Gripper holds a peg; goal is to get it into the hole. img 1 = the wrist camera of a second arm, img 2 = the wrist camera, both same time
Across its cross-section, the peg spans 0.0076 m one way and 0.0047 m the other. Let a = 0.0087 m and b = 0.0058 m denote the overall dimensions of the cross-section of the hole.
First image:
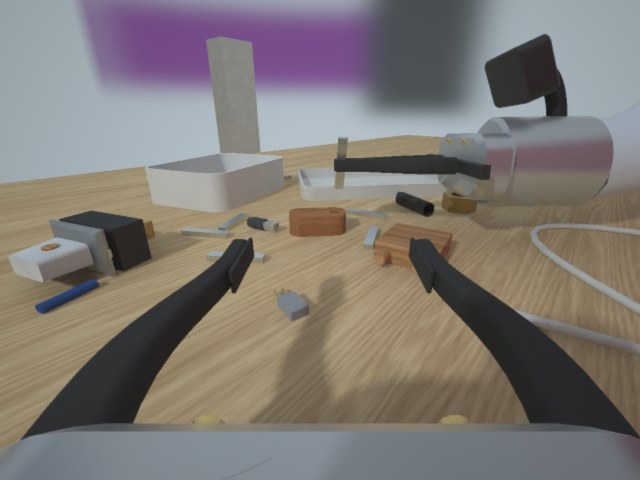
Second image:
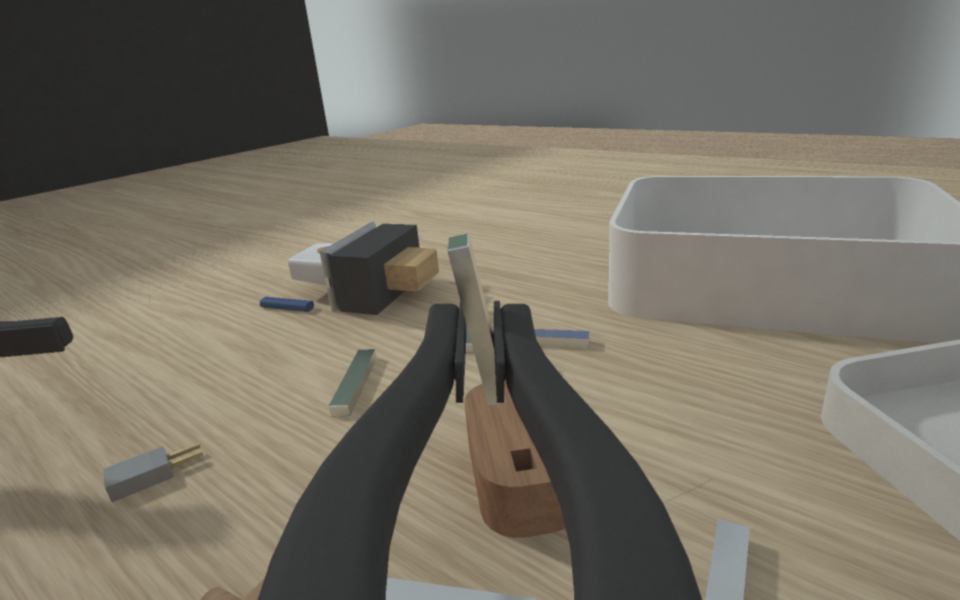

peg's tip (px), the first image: (338, 188)
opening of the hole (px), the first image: (334, 212)
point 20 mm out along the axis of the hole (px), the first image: (335, 190)
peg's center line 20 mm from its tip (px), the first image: (340, 165)
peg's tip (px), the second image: (497, 395)
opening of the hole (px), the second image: (523, 459)
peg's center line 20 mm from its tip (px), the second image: (480, 329)
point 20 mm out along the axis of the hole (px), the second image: (519, 398)
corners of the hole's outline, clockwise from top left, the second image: (510, 451), (530, 448), (537, 468), (515, 471)
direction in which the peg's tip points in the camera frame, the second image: [0.21, 0.86, 0.46]
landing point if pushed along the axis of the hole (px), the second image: (502, 469)
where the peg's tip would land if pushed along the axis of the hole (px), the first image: (338, 214)

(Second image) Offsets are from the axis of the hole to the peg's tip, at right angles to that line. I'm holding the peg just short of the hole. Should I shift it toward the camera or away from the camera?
I should shift it away from the camera.

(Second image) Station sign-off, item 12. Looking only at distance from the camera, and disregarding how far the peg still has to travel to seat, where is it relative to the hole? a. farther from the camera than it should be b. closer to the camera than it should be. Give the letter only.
b

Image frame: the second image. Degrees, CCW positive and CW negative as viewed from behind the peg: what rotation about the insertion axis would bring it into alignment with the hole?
8°

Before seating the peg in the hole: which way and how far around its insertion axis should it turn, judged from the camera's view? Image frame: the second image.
counterclockwise 8°

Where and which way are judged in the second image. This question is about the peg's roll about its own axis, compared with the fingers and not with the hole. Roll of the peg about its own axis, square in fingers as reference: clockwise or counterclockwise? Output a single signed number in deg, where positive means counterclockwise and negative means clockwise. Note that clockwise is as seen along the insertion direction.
1

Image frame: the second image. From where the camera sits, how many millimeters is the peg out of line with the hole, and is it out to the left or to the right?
5.7 mm, to the left

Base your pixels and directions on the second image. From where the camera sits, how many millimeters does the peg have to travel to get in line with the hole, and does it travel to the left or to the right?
5.7 mm, to the right

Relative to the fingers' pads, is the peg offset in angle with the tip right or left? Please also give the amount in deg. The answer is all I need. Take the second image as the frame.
12° right

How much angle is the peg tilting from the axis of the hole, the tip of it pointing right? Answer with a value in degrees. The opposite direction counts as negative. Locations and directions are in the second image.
8

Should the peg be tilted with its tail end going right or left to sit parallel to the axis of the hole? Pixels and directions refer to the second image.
right

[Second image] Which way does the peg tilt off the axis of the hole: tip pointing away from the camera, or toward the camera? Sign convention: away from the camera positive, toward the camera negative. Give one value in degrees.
4

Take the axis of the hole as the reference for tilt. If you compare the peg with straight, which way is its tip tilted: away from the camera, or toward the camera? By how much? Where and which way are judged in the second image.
Away from the camera, 4 degrees

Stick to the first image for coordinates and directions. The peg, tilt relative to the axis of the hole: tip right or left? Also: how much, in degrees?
4° left

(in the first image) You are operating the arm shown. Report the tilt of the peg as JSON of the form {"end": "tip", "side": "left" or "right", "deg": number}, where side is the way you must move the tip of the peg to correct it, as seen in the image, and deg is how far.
{"end": "tip", "side": "right", "deg": 4}

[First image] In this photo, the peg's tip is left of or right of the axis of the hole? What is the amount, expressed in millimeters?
3.3 mm right

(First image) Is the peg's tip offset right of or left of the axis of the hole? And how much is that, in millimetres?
3.3 mm right

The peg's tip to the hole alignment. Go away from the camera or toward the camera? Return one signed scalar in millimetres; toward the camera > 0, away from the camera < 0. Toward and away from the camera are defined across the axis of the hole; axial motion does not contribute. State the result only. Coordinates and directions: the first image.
-5.7

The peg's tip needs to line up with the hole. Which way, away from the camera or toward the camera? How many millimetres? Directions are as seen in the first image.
5.7 mm away
